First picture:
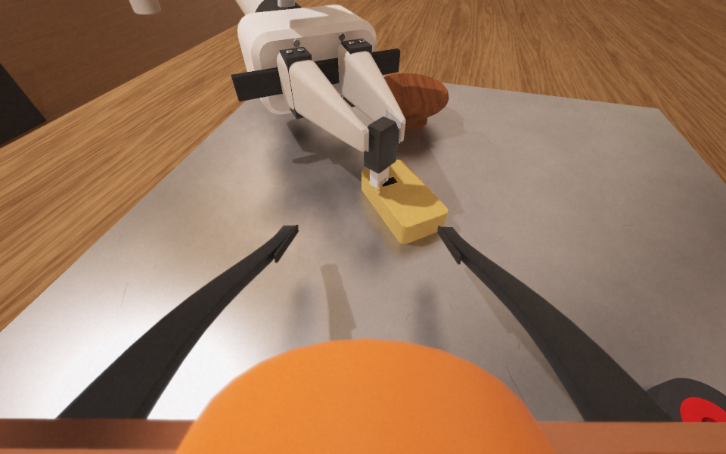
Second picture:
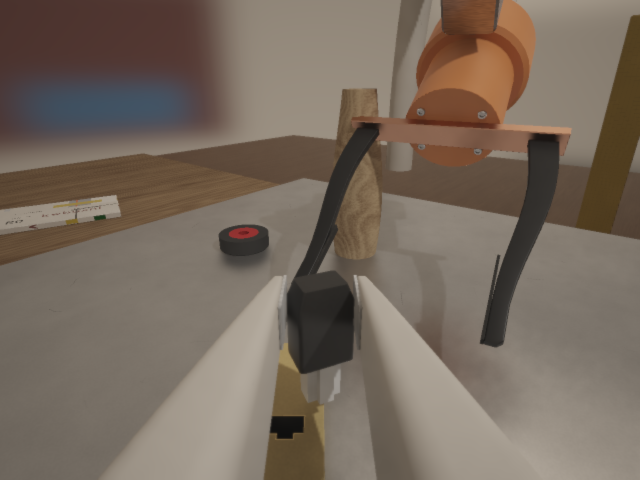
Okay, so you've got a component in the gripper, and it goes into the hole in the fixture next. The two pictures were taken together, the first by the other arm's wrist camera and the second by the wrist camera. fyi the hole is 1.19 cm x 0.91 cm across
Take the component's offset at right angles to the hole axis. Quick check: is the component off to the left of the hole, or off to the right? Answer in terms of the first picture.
It's off to the left.

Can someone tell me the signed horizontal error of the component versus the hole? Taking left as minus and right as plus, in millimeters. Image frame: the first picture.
-6.6 mm

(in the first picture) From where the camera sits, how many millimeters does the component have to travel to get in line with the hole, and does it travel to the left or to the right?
6.6 mm, to the right

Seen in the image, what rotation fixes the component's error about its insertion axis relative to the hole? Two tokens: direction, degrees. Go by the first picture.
clockwise 23

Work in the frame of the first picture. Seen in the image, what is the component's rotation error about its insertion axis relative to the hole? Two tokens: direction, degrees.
anticlockwise 23

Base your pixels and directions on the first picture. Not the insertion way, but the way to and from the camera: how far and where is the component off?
11.3 mm too close to the camera
